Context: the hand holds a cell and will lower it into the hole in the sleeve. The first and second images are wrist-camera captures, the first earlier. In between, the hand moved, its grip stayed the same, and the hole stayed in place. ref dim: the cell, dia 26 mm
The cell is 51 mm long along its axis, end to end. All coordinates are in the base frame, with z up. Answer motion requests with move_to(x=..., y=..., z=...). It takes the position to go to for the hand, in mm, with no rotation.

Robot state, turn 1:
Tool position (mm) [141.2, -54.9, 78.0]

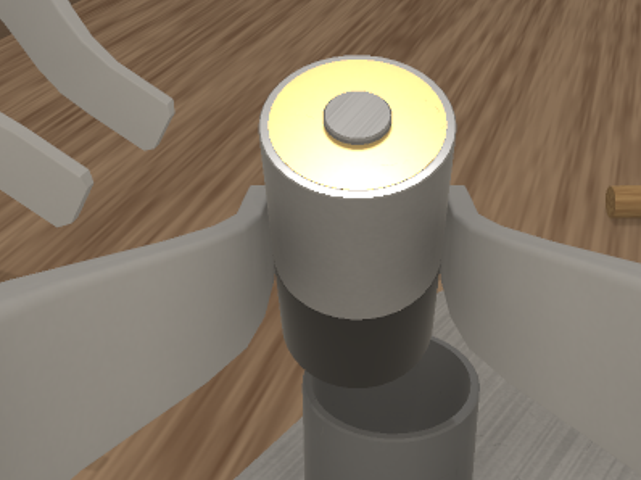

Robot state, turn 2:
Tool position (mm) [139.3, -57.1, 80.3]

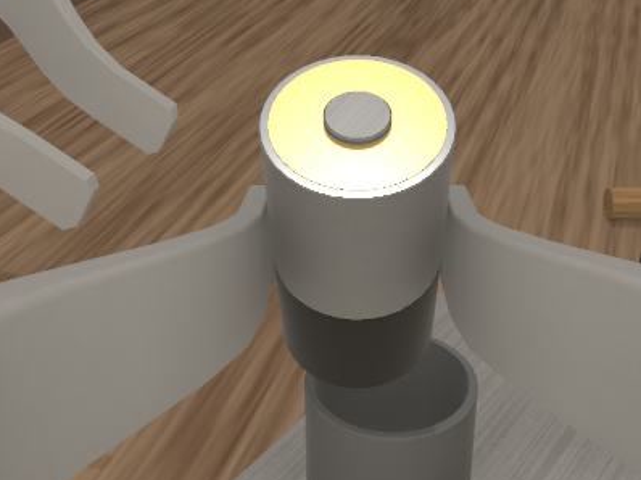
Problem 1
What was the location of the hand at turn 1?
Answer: [141.2, -54.9, 78.0]
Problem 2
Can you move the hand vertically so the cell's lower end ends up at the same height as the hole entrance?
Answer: move_to(x=139.3, y=-57.1, z=66.3)
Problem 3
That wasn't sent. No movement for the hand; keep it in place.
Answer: move_to(x=139.3, y=-57.1, z=80.3)
